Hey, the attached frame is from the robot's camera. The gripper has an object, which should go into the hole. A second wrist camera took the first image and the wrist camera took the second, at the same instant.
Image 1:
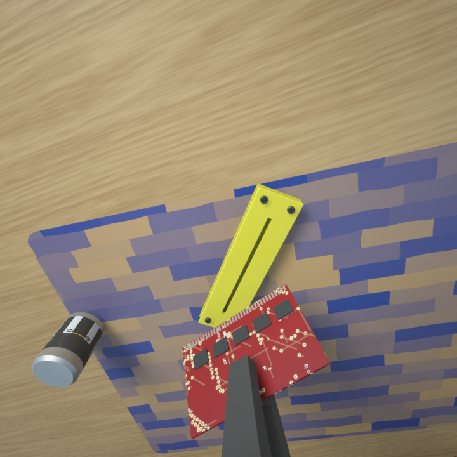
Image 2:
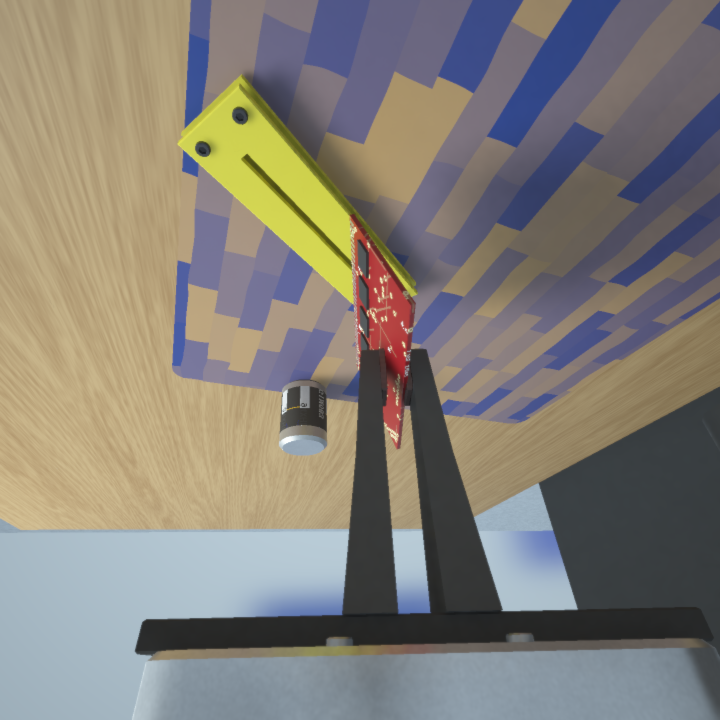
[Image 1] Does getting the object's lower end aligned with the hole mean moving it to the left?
no
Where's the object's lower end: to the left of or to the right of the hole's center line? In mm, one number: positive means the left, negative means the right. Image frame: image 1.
+8.4
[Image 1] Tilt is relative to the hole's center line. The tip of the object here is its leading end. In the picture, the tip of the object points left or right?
left
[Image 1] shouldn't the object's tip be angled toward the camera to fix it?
no
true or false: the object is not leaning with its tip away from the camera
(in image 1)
true
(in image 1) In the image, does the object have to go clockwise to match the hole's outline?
No.
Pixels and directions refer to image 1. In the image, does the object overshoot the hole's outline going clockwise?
Yes.
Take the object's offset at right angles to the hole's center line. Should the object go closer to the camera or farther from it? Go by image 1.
Closer
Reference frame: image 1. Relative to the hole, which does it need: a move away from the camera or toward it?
toward
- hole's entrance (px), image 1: (244, 270)
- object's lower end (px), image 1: (232, 317)
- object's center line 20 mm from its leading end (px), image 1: (241, 348)
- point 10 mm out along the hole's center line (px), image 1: (245, 279)
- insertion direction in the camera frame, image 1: [0.03, -0.41, 0.91]
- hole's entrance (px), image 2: (320, 234)
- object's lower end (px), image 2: (355, 302)
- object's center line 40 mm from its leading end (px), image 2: (396, 377)
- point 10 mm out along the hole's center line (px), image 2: (320, 251)
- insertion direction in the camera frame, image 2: [-0.05, -0.82, 0.58]
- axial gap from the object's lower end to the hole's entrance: 19.9 mm
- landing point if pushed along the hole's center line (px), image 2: (352, 267)
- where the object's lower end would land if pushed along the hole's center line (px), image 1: (232, 295)
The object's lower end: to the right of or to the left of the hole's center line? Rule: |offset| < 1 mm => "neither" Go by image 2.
right
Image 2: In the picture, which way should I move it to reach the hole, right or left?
left
